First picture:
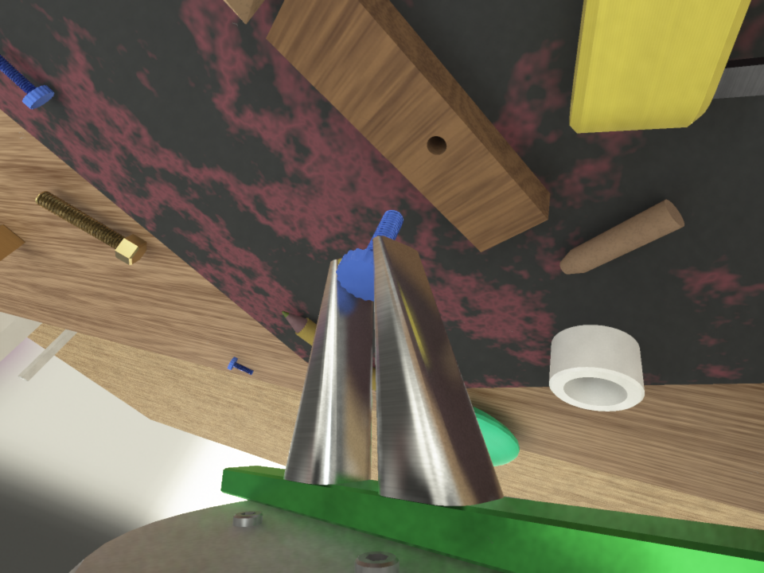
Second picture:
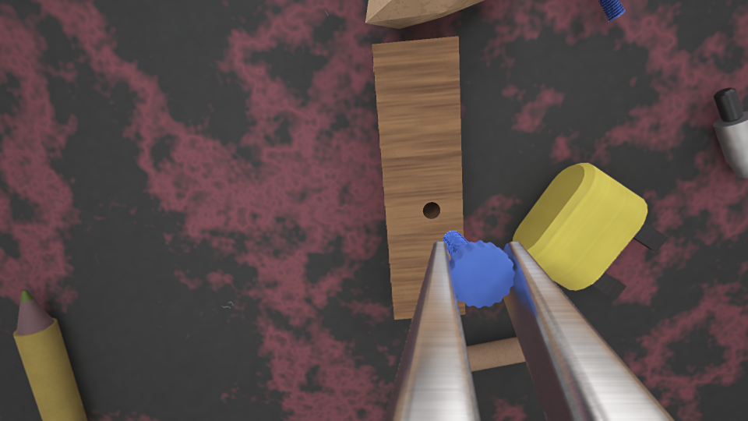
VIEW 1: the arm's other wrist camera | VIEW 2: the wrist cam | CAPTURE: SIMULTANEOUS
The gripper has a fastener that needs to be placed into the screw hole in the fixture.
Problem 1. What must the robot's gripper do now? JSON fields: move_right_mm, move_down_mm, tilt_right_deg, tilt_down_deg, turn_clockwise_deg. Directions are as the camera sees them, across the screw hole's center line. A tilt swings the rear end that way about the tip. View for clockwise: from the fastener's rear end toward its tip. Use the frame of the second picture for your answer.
{"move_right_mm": 0.9, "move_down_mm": 2.0, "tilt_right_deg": -2, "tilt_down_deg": 1, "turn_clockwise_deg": 0}
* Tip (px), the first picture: [393, 217]
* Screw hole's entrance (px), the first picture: [436, 145]
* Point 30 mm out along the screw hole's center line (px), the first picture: [408, 206]
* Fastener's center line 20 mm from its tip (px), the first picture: [366, 276]
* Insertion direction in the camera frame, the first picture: [0.32, -0.73, 0.60]
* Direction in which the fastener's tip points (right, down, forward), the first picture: [0.31, -0.71, 0.63]
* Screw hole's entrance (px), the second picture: [431, 210]
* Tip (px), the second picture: [452, 240]
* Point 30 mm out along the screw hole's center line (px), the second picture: [450, 239]
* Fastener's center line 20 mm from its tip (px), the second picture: [479, 274]
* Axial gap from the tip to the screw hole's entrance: 36.2 mm
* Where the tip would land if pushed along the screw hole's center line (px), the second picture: [429, 205]
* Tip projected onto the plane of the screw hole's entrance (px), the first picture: [430, 142]
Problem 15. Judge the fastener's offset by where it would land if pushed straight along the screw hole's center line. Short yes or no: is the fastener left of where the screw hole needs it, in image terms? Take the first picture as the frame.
Yes
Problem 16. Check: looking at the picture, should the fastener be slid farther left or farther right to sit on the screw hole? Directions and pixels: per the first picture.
Farther right
